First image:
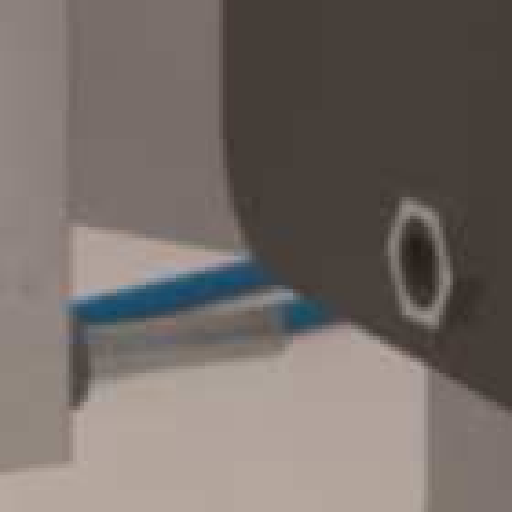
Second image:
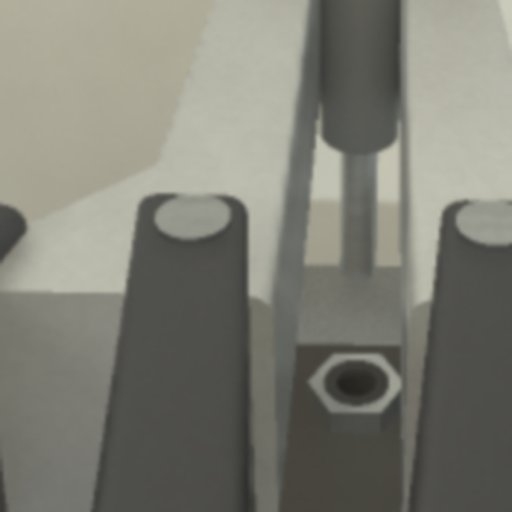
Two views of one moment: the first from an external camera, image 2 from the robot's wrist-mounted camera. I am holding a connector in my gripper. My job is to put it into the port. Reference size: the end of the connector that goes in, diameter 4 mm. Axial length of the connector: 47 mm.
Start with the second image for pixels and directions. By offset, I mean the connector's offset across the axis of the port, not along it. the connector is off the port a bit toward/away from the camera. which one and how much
away, 4 mm
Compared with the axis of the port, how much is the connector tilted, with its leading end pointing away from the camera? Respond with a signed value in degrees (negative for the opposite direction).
0.0
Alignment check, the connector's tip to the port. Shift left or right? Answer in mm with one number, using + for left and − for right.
0
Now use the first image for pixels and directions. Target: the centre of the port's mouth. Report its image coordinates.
(419, 263)
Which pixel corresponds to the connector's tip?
(282, 330)
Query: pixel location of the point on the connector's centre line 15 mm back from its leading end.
(105, 352)
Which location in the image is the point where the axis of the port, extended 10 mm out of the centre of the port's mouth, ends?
(304, 277)
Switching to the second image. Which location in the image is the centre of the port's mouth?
(356, 382)
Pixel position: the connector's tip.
(358, 273)
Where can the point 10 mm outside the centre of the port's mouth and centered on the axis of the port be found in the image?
(357, 310)
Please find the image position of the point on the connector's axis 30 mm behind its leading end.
(360, 32)
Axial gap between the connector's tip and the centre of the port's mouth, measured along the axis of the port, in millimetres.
12 mm
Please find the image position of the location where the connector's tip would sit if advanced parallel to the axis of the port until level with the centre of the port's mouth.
(357, 358)
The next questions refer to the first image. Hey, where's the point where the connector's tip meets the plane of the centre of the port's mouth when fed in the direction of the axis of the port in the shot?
(418, 313)
